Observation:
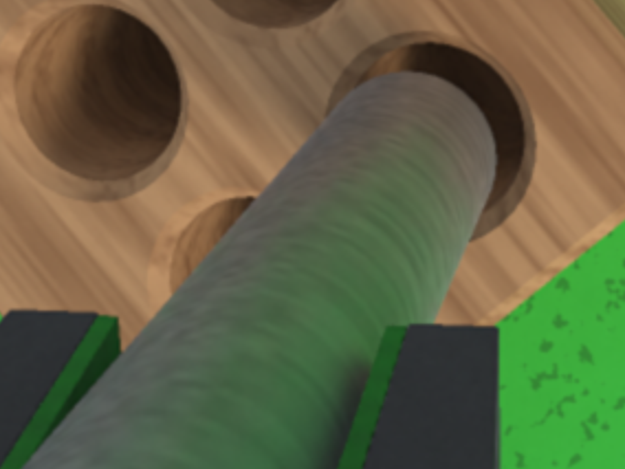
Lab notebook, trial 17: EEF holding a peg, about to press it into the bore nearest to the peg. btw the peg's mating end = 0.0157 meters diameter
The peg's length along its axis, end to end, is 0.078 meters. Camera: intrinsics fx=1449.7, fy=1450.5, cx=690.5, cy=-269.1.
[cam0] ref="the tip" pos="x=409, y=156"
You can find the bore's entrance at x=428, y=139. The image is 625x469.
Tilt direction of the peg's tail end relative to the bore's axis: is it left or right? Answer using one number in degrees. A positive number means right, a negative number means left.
8
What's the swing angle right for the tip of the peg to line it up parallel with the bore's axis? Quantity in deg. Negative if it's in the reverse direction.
8
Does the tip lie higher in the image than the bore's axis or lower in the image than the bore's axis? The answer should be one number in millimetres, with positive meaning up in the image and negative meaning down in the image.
0.0
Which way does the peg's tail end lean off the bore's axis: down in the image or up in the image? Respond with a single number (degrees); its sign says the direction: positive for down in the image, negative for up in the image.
-2
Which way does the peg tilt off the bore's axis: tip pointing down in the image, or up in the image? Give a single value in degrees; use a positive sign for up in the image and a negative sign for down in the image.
-2
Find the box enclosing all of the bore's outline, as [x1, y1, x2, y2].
[339, 46, 520, 231]
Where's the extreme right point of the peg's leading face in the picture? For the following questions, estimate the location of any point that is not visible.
x=487, y=156
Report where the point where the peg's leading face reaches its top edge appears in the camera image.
x=409, y=79
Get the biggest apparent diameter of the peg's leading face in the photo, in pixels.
155 px
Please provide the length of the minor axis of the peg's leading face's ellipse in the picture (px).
152 px
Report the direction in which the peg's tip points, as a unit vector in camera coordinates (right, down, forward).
[0.02, -0.04, 1.00]
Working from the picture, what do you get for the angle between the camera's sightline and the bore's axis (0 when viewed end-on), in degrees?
27°
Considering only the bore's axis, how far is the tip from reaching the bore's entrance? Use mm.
4.3 mm
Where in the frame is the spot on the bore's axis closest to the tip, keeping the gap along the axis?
x=413, y=156
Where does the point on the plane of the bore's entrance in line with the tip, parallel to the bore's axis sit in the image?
x=425, y=139
